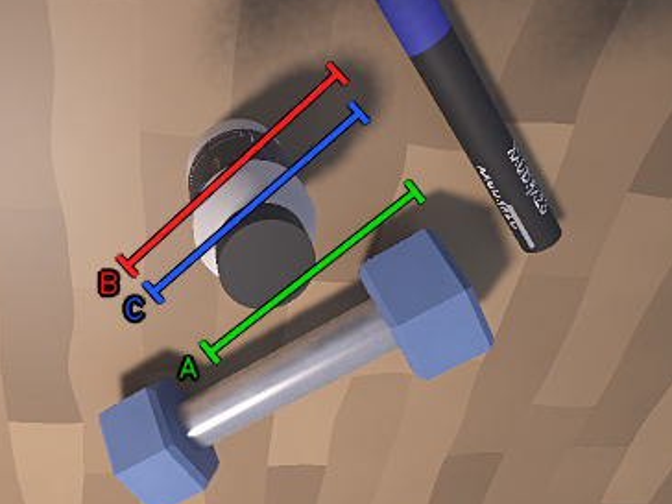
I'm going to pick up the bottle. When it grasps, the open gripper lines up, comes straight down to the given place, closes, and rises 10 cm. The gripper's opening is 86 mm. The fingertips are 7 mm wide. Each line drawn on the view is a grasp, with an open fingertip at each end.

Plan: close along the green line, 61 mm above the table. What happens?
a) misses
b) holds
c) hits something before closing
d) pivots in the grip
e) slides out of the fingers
a
